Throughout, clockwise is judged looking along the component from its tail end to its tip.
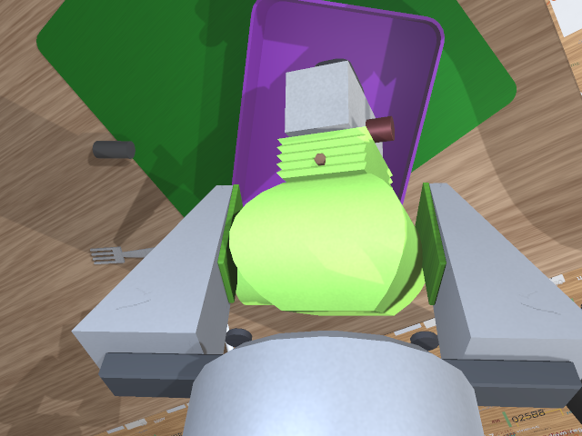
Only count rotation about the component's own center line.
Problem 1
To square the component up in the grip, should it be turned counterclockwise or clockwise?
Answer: clockwise
